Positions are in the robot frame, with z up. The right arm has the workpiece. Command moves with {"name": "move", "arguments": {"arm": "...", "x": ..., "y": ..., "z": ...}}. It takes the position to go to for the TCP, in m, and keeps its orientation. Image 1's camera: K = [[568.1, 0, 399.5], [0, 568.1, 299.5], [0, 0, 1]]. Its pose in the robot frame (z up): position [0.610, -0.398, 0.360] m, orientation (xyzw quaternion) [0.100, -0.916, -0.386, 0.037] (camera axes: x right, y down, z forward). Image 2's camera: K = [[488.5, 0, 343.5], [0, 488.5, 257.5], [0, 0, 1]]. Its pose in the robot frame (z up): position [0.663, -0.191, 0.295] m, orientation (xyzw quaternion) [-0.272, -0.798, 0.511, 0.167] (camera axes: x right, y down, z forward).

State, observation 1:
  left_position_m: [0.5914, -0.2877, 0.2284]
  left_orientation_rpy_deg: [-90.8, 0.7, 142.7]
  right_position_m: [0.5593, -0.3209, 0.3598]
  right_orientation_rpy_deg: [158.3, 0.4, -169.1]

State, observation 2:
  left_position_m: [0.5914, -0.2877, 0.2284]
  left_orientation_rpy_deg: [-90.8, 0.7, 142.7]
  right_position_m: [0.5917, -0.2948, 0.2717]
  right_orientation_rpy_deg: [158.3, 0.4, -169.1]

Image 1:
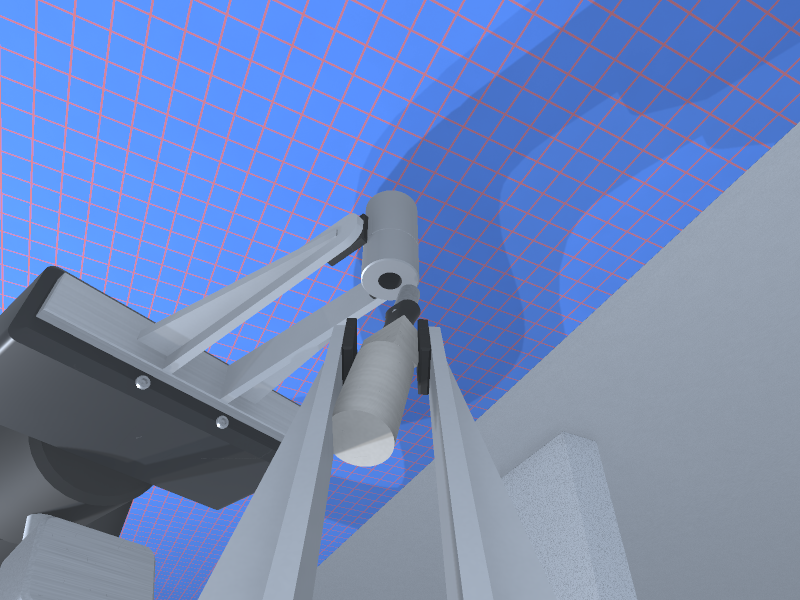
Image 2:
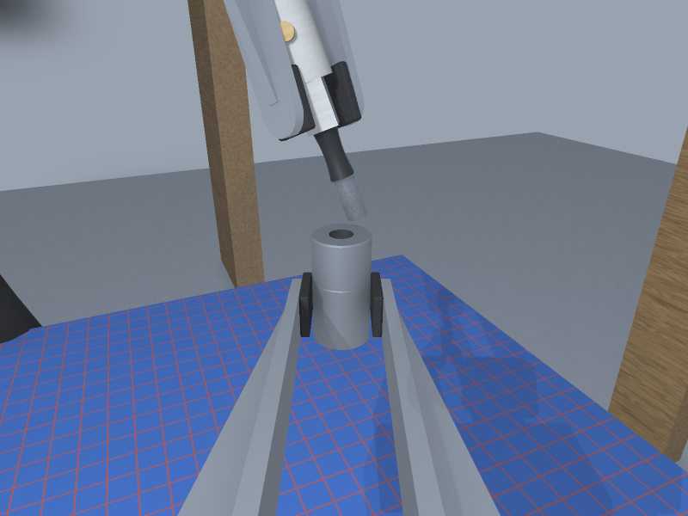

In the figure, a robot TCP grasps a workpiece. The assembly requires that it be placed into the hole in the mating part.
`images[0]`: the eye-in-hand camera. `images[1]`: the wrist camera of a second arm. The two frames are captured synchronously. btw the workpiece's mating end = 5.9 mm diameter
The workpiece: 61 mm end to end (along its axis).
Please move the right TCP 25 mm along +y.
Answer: {"name": "move", "arguments": {"arm": "right", "x": 0.5917, "y": -0.2698, "z": 0.2717}}
